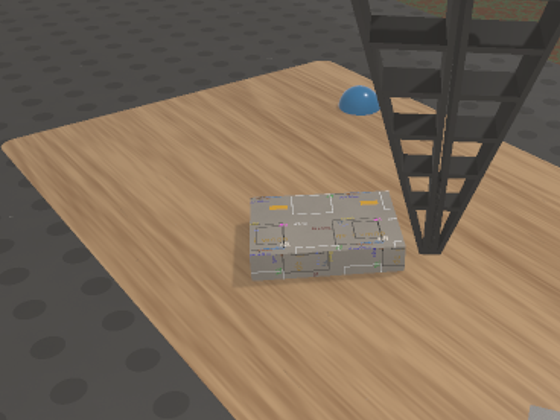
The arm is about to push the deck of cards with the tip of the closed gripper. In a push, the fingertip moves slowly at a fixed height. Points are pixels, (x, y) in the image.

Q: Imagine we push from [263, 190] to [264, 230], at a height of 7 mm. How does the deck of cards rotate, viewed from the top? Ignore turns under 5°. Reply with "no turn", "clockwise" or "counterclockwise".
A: counterclockwise
